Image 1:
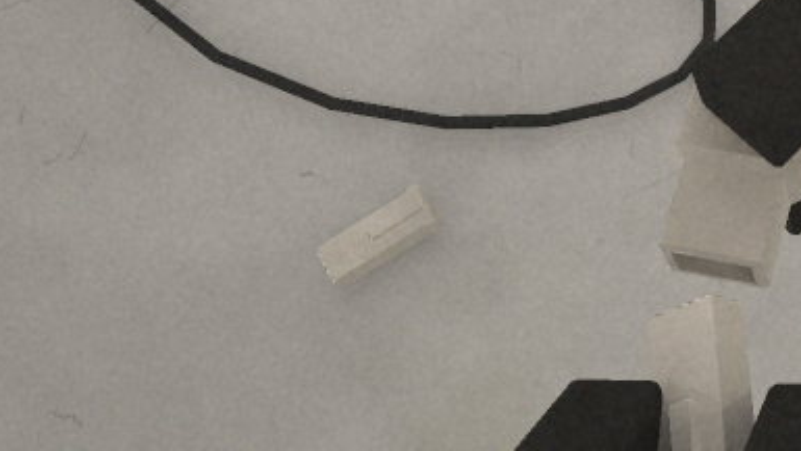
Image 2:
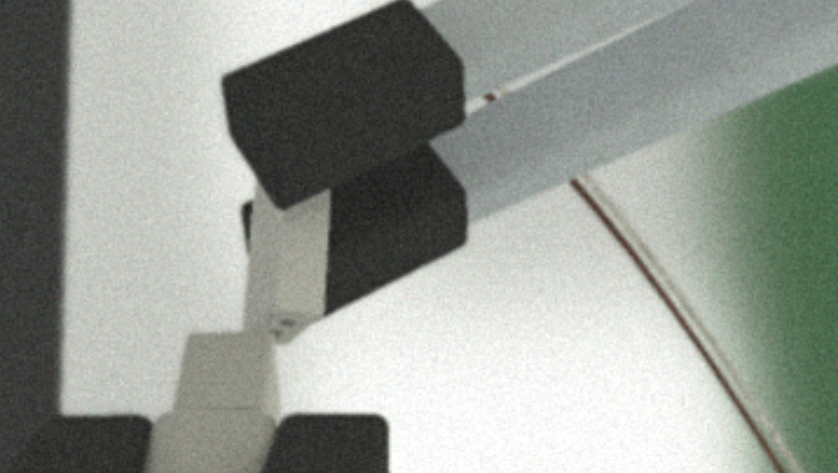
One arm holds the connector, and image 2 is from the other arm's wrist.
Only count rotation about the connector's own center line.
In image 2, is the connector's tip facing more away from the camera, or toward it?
Toward
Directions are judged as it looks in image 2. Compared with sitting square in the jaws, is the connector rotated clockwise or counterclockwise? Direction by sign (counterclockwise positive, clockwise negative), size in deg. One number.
-31
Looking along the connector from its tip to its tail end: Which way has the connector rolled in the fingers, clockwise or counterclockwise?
Clockwise
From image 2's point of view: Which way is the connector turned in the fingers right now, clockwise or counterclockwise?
Clockwise
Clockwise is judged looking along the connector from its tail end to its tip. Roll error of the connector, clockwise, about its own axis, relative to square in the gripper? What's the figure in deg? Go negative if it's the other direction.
-31
